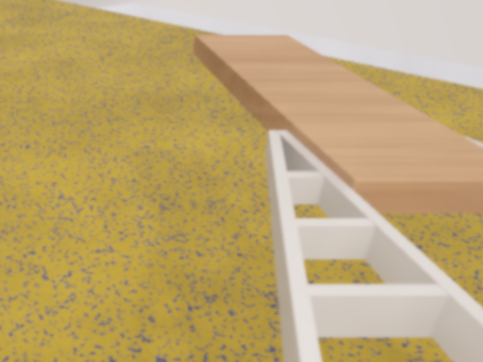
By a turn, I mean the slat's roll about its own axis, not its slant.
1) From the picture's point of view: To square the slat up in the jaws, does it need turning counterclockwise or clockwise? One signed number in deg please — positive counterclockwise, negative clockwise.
0

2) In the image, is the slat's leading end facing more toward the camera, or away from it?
away
